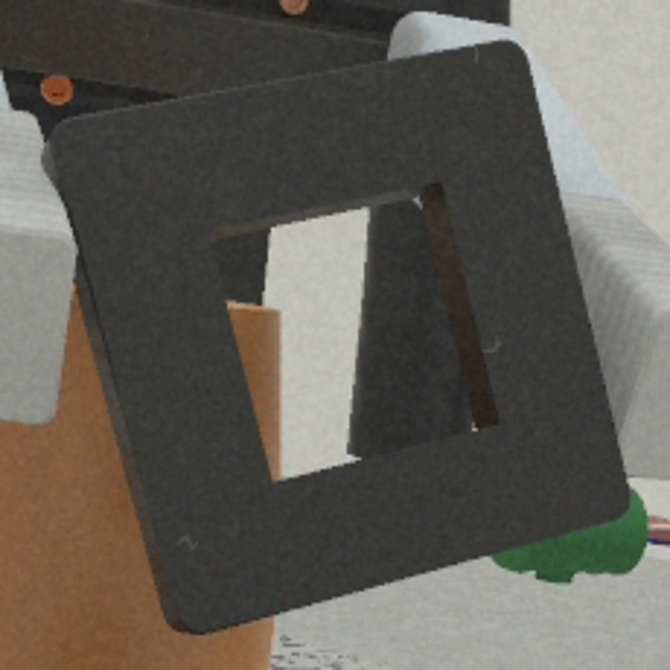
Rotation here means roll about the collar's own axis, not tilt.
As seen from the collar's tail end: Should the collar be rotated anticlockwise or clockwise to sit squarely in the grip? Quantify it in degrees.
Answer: Anticlockwise, 18 degrees
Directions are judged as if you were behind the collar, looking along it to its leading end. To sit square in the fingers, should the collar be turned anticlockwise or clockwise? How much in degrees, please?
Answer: Anticlockwise, 18 degrees
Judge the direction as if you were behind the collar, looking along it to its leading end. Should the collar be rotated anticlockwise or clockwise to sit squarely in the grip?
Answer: Anticlockwise
